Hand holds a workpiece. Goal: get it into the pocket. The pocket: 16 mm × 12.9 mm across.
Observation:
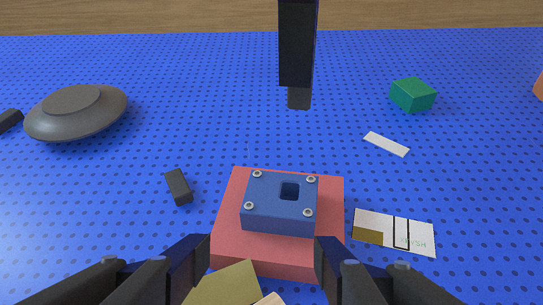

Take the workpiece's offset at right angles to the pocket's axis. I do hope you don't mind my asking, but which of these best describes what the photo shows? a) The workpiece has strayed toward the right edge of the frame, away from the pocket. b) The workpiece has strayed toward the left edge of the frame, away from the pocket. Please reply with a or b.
a

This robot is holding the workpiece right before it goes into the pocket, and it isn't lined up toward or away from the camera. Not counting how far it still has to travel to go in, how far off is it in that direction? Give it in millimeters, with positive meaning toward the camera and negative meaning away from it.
+2 mm

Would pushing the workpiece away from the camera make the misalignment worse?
No

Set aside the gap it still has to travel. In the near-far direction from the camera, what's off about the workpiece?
It's too near the camera.
